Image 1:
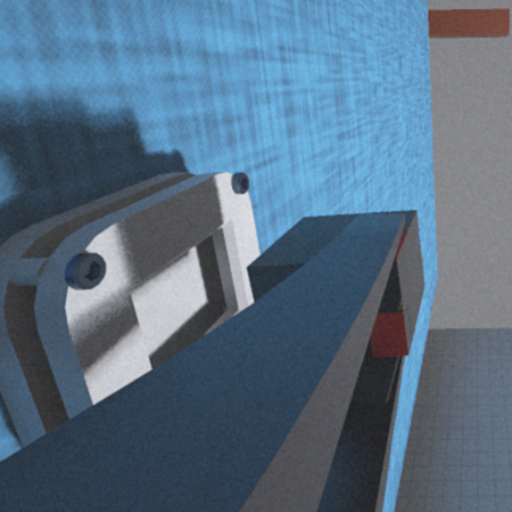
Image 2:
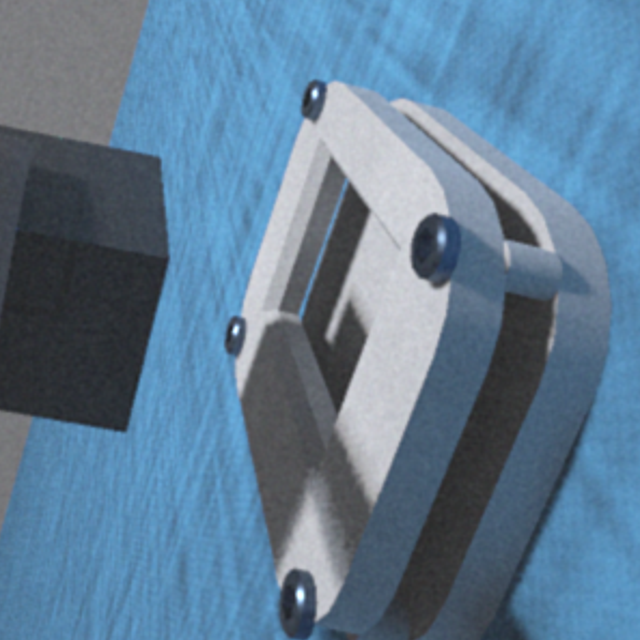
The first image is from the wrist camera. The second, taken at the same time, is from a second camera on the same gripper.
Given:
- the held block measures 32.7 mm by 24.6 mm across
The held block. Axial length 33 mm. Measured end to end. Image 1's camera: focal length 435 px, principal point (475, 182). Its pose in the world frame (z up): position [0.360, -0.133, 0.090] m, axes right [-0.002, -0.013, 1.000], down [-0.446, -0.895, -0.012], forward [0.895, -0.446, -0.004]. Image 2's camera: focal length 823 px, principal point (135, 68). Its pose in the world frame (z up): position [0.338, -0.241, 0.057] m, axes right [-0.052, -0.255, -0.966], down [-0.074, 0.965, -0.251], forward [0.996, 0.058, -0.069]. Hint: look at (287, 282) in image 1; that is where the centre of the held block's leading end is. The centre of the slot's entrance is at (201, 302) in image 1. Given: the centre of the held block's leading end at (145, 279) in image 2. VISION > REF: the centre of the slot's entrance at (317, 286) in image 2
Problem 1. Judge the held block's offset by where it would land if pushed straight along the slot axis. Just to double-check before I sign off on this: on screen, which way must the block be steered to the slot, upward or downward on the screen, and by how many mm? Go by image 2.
Upward, 4.7 mm
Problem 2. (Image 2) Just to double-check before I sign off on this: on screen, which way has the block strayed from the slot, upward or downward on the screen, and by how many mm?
Downward, 4.7 mm
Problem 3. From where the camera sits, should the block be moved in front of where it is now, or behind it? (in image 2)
in front
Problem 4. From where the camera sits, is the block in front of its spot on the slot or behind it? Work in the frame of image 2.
behind
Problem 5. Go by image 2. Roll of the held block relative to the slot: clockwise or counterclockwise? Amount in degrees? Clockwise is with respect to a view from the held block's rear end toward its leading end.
Clockwise, 2 deg
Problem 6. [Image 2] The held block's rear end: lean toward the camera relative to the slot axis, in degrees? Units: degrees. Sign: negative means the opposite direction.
-1
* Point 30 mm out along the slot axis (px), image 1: (314, 301)
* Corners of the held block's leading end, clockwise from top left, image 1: (246, 267), (303, 216), (317, 292), (267, 363)
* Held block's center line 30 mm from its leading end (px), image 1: (401, 275)
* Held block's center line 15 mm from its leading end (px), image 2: (40, 259)
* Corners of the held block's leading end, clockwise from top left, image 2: (160, 156), (170, 258), (126, 433), (128, 294)
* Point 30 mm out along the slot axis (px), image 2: (108, 235)
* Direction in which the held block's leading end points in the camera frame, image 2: [0.98, 0.20, 0.06]
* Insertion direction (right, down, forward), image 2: [0.97, 0.25, 0.07]
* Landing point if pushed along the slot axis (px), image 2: (304, 318)
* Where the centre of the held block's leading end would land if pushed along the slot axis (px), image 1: (199, 283)
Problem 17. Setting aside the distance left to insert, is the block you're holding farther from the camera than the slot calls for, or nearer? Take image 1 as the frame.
Nearer
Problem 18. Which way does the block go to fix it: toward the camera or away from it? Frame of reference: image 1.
Away from the camera, 2.3 mm.
